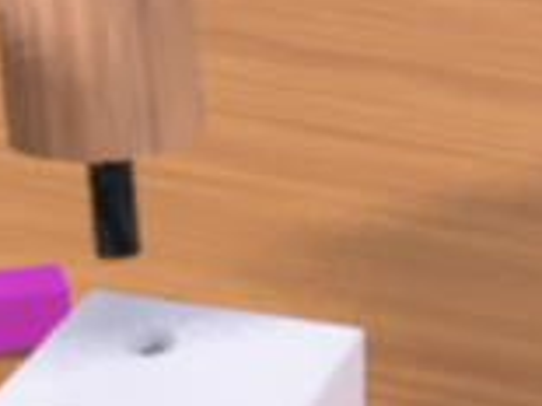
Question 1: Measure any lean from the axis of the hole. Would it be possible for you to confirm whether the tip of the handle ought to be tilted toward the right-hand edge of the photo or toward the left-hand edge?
It ought to be tilted toward the left-hand edge.
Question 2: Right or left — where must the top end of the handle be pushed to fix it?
It must be pushed to the right.
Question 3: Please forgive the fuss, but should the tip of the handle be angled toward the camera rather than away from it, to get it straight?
No
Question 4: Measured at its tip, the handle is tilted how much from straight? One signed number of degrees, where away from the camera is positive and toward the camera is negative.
-8.1°
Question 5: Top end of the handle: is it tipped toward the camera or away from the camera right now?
away
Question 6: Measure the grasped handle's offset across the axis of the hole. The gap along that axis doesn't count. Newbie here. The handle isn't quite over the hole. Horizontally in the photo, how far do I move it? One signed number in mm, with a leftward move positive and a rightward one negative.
-3.1 mm
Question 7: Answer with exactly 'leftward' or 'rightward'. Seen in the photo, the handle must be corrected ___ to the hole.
rightward
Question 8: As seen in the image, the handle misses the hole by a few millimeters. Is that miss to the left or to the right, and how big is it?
To the left, 3.1 mm
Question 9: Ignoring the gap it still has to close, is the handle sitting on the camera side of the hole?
No
